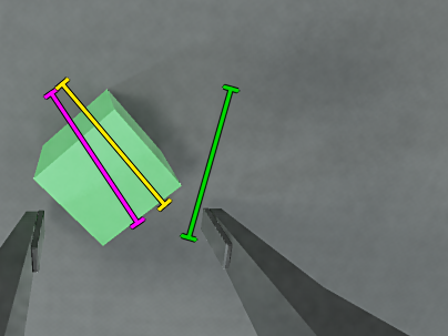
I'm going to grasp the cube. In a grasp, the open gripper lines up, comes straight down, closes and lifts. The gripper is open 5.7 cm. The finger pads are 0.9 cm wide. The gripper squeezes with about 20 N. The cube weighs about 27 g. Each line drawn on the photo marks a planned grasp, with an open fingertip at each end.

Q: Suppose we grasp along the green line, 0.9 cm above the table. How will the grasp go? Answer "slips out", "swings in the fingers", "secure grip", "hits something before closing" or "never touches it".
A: never touches it
